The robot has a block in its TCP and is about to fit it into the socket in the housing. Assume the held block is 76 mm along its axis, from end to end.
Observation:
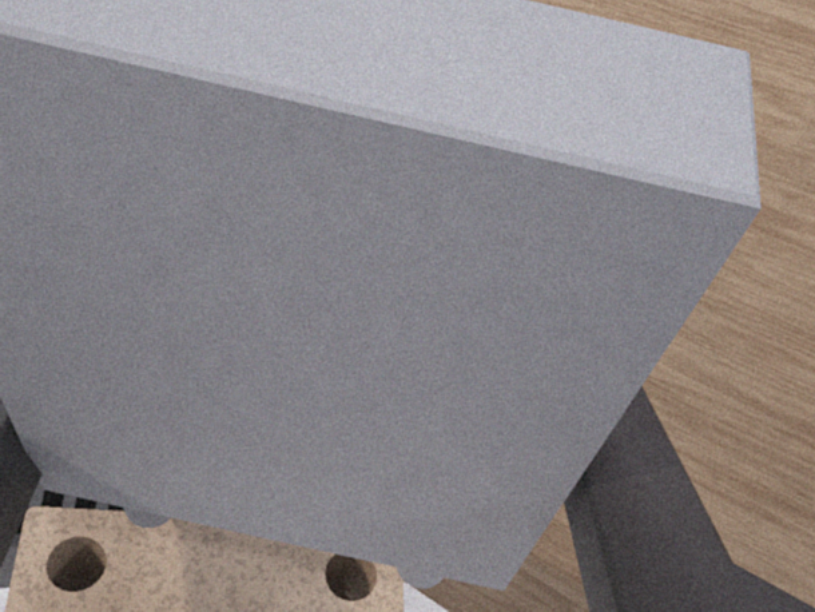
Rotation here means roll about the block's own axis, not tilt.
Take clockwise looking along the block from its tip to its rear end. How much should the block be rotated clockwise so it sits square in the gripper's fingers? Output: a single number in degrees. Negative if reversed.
12
